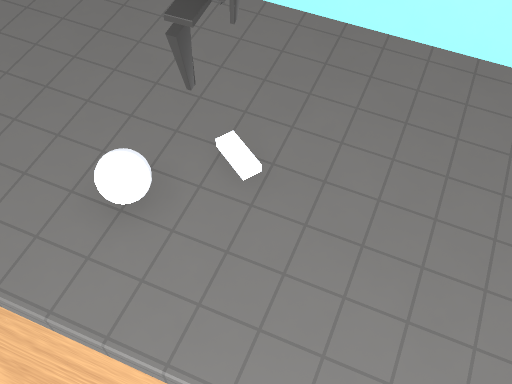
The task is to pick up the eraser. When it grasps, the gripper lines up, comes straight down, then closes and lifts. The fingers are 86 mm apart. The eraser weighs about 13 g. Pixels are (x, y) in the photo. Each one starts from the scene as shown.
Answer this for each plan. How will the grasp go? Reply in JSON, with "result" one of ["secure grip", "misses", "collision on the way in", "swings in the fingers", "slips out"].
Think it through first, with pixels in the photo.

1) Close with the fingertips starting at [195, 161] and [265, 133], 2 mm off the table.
Way in: clear.
The fingers overlap it by 10 mm from their tips.
Width at the pads: 22 mm
Once gripped, the pads press on it head-on.
Weight: about 13 g
Center of mass: [238, 155], 16 mm horizontally from the middle of where it's gripped
The pads can hold that.
Answer: {"result": "secure grip"}

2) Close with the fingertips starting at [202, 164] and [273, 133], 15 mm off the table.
Way in: clear.
Between the pads: nothing. They close 3 mm short of it.
Answer: {"result": "misses"}

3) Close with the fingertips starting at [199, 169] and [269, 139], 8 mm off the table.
Way in: clear.
The fingers overlap it by 4 mm from their tips.
Width at the pads: 22 mm
Once gripped, the pads press on it head-on.
Weight: about 13 g
Center of mass: [238, 155], 1 mm horizontally from the middle of where it's gripped
The pads can hold that.
Answer: {"result": "secure grip"}

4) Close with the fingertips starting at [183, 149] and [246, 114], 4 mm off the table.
Way in: clear.
Between the pads: nothing. They close 13 mm to the side of it.
Answer: {"result": "misses"}

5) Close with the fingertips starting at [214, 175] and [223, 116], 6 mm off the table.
Way in: clear.
The fingers overlap it by 7 mm from their tips.
They meet a corner or a slope.
That's too steep for friction to hold.
Answer: {"result": "slips out"}
